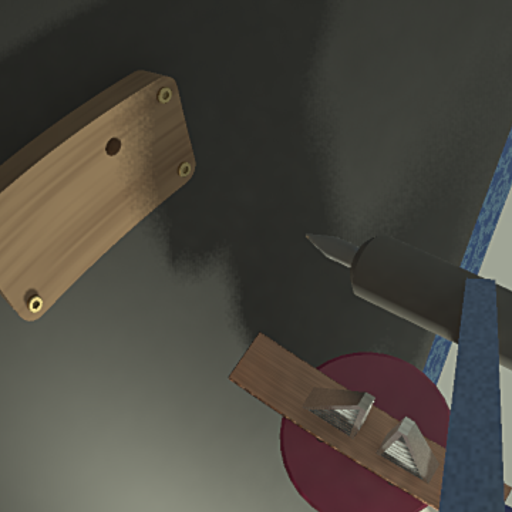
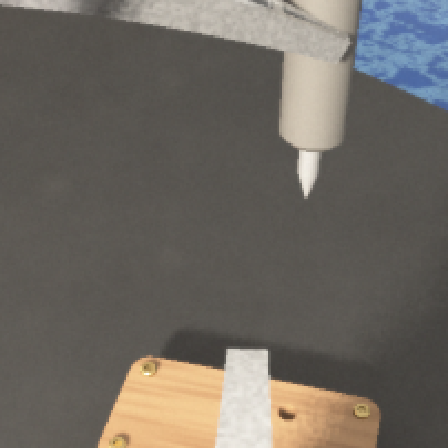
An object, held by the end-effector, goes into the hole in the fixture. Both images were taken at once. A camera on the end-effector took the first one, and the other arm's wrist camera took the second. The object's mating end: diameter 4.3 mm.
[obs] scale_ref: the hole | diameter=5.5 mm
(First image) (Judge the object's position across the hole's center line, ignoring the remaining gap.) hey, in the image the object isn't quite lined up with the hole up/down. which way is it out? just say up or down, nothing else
down
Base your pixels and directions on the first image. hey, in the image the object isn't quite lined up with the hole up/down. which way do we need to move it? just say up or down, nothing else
up
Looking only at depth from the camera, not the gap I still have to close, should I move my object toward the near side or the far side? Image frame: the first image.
Toward the far side.
